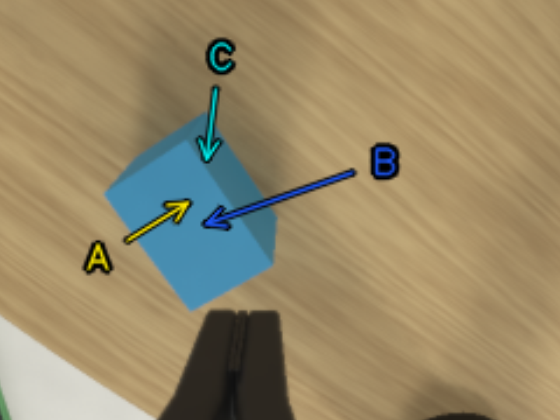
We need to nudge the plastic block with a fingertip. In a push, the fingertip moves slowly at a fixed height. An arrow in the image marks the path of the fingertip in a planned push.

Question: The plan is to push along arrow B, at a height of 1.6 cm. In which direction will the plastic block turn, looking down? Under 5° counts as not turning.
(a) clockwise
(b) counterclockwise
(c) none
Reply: a
